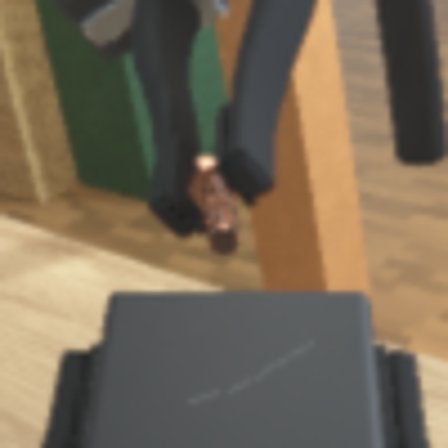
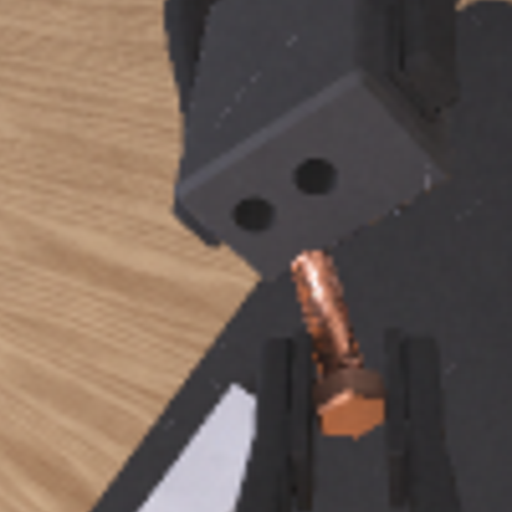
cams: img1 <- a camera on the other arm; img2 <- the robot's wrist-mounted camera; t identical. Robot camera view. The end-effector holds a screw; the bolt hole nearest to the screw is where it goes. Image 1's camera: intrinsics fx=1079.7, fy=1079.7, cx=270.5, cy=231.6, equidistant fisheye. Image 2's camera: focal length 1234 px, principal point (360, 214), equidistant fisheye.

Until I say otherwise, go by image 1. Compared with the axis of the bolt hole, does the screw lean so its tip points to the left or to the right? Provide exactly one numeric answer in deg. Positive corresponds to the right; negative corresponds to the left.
5

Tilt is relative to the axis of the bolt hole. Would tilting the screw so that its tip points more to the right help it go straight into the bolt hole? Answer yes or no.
no

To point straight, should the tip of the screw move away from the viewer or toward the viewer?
away

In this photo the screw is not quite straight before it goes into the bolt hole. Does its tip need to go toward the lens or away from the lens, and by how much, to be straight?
Away from the lens, 13°

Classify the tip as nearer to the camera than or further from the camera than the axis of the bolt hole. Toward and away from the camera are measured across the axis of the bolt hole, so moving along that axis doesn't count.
Nearer

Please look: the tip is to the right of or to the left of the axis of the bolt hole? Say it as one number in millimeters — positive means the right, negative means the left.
-1.3

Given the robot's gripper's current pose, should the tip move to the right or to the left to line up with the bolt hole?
Right

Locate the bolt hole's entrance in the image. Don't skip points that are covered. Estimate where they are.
(227, 340)

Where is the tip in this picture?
(224, 240)

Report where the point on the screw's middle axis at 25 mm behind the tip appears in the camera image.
(215, 185)

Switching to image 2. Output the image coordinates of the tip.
(312, 263)

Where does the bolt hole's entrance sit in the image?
(316, 177)

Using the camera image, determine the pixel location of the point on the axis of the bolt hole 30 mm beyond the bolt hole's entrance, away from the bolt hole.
(310, 306)

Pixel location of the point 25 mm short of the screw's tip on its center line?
(349, 401)

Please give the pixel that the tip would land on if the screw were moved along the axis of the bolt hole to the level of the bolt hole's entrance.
(316, 167)

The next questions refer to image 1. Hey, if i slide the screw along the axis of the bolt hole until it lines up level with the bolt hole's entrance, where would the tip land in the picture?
(219, 333)

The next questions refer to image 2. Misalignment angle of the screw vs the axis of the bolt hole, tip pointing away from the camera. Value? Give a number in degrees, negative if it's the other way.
-6
